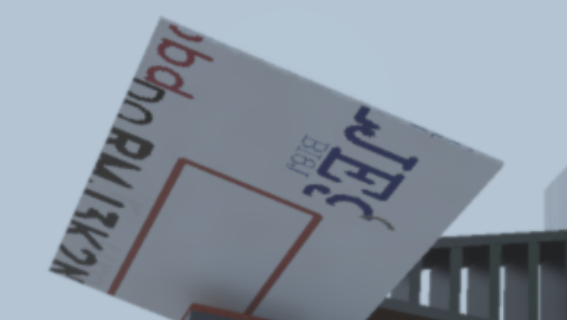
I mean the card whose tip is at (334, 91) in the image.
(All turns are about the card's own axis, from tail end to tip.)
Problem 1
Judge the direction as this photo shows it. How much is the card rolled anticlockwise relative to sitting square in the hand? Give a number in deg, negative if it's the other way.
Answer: -10.5

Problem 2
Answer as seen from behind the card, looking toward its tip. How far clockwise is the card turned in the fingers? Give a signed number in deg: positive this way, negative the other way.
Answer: -10.5

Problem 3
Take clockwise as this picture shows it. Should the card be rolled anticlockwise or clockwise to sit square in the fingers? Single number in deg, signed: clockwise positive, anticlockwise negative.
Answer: -10.5

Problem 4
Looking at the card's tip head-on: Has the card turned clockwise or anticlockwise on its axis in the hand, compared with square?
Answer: clockwise
